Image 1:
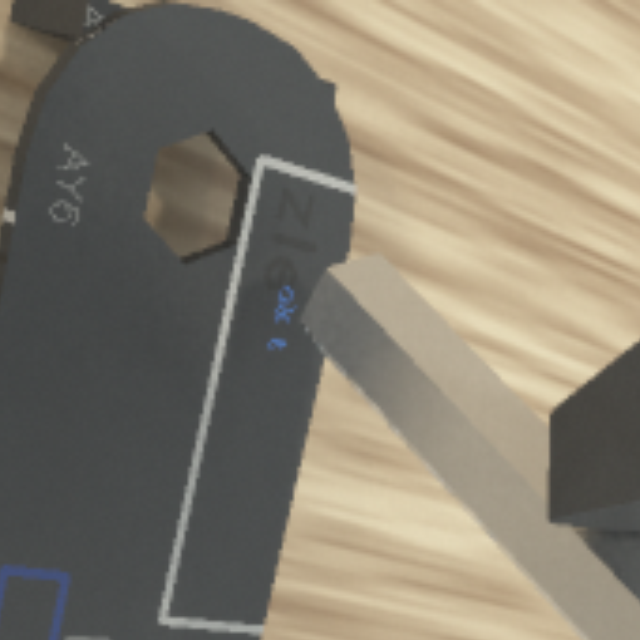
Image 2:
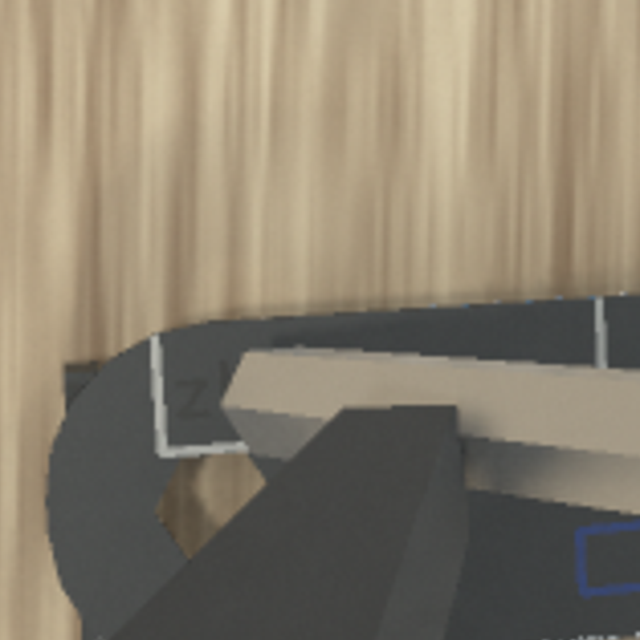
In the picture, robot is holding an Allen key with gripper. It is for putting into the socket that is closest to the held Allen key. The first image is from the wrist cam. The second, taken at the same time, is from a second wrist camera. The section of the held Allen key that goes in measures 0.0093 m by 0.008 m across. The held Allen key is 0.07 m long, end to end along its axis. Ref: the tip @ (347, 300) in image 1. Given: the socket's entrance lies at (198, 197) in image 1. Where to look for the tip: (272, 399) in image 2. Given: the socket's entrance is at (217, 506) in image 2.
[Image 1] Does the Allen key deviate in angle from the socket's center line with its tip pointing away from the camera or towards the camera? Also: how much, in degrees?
1 degree towards
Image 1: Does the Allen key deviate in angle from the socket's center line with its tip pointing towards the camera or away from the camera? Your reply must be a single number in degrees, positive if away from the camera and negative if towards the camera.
-1
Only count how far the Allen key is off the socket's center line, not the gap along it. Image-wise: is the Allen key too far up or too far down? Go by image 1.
Too far down
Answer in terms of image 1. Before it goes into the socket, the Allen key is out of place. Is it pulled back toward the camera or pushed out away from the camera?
Pushed out
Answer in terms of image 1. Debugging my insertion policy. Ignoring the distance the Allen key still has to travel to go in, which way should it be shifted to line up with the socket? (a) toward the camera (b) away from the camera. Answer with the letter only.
a
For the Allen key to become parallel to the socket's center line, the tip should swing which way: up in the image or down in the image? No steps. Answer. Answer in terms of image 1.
Down
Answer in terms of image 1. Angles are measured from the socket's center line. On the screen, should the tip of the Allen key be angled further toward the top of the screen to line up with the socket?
No
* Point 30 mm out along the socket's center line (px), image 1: (463, 274)
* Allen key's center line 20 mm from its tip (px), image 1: (489, 452)
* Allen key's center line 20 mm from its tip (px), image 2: (399, 414)
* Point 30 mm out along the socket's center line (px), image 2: (245, 570)
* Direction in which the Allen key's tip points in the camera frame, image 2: [-0.63, -0.03, 0.78]
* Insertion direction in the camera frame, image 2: [-0.30, -0.08, 0.95]
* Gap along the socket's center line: 8.1 mm
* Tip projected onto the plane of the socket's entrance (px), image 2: (263, 389)
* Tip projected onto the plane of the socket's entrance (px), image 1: (283, 280)
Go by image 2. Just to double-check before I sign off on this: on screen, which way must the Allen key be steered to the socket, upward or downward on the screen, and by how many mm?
Downward, 9.5 mm
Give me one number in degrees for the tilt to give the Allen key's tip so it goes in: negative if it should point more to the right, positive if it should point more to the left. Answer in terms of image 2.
-21°
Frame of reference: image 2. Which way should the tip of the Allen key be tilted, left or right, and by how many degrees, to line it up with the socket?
Right, 21 degrees
